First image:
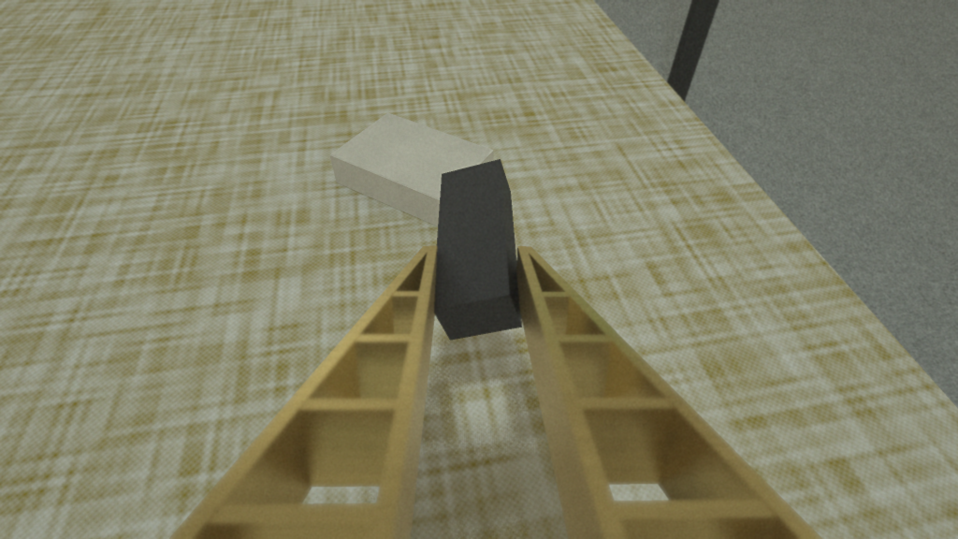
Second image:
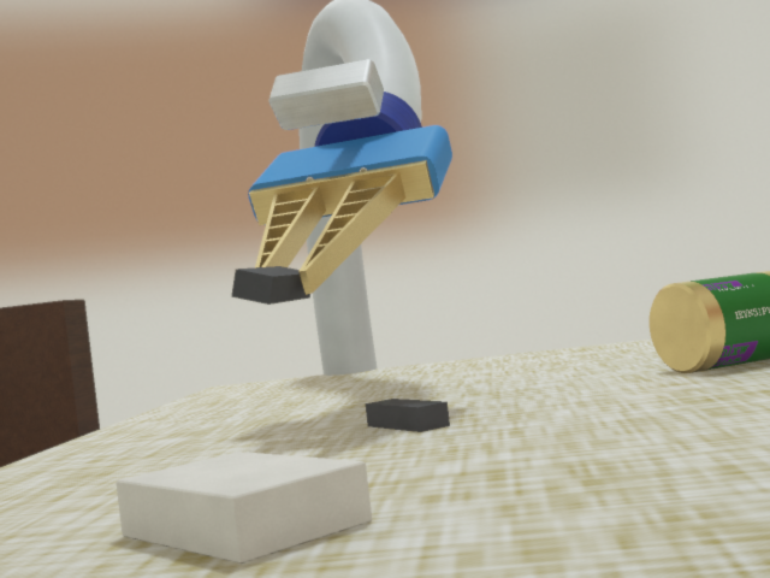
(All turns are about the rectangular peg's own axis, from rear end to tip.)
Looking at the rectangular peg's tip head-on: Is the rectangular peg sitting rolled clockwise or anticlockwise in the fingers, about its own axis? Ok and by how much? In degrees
18.1° clockwise

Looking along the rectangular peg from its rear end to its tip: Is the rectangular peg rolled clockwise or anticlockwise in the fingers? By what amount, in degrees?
18.1° anticlockwise

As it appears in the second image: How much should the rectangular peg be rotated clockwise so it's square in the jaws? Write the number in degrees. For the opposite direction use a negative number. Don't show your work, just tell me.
-18.1
